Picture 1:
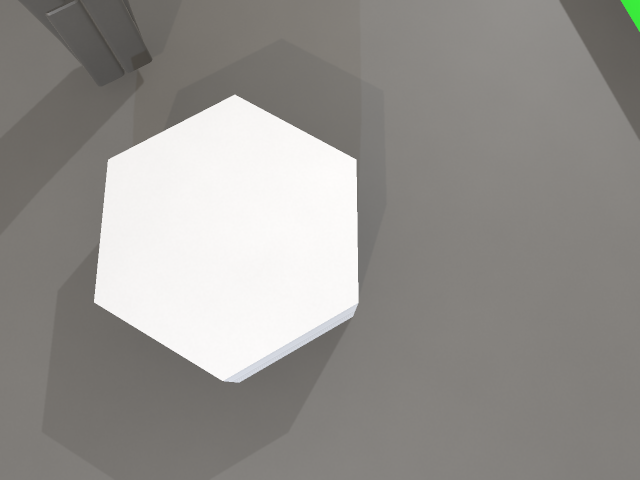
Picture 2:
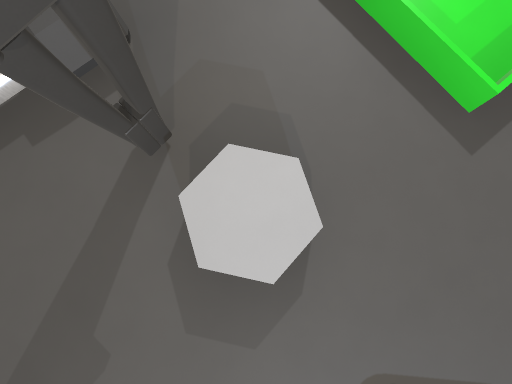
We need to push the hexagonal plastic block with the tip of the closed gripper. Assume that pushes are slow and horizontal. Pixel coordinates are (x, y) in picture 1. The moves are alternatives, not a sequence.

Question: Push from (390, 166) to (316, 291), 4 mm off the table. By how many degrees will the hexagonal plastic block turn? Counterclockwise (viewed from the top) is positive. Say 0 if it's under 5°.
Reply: -36

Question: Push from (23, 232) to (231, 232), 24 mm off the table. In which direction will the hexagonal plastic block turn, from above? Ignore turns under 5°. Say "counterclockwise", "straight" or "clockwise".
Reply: straight

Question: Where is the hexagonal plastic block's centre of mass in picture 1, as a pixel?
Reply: (237, 242)
